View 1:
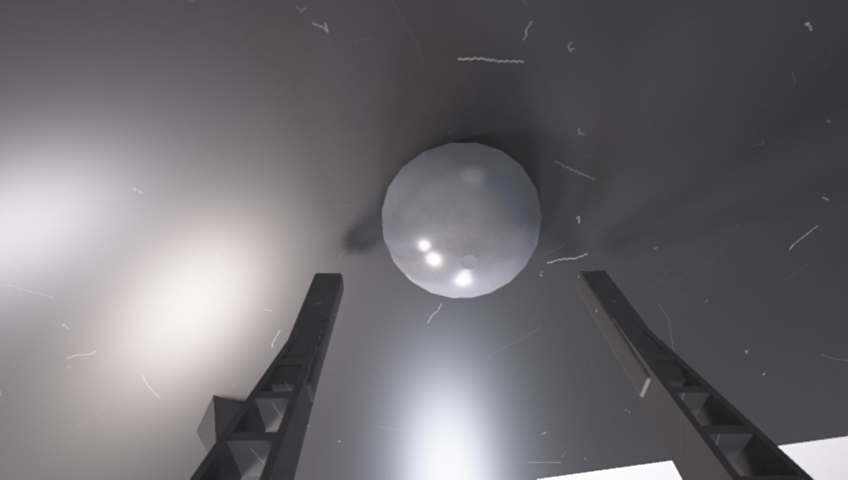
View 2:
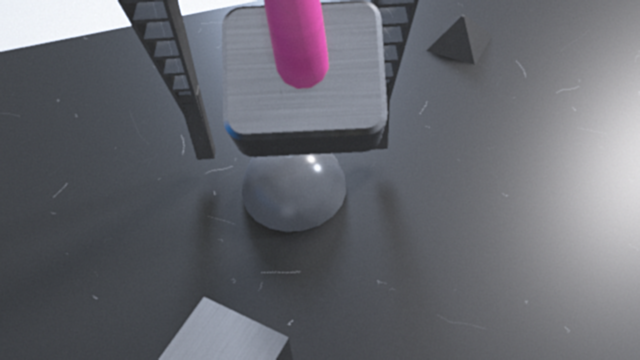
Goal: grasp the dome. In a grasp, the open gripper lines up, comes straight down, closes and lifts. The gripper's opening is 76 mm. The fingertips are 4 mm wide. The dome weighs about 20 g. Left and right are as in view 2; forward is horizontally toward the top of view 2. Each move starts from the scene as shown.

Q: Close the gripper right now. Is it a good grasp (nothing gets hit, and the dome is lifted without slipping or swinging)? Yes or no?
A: No

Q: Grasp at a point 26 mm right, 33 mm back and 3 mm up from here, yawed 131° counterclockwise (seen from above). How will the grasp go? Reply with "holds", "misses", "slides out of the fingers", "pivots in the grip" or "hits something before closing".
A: hits something before closing

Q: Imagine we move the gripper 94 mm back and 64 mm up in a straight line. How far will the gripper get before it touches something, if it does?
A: All the way

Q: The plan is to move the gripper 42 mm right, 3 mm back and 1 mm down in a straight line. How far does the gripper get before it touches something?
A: About 19 mm
